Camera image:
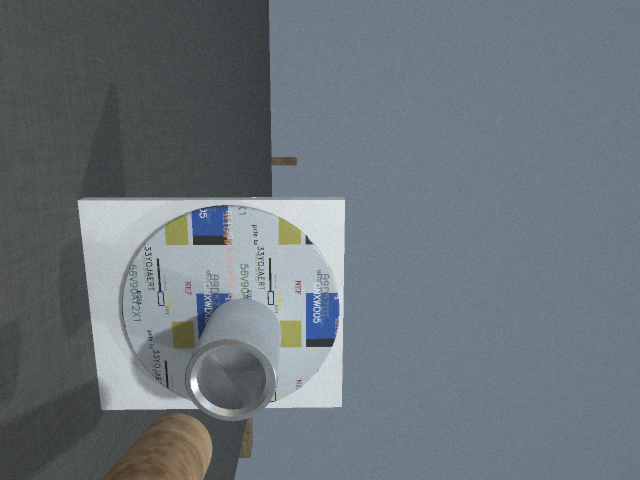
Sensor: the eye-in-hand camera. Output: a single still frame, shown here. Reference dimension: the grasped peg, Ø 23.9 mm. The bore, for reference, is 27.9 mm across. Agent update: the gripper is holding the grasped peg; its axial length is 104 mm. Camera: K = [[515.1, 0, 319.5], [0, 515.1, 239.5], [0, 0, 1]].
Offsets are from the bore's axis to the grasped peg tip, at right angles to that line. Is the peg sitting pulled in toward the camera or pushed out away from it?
Pushed out away from the camera, 8.3 mm.

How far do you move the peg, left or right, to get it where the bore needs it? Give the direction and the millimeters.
10.9 mm right

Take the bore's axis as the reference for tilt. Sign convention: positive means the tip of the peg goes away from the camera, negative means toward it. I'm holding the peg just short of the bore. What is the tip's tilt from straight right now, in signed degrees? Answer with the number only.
18

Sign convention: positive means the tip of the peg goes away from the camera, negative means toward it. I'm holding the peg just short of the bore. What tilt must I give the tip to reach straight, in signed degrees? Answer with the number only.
-18

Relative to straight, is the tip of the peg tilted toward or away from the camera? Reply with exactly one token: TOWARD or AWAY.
AWAY
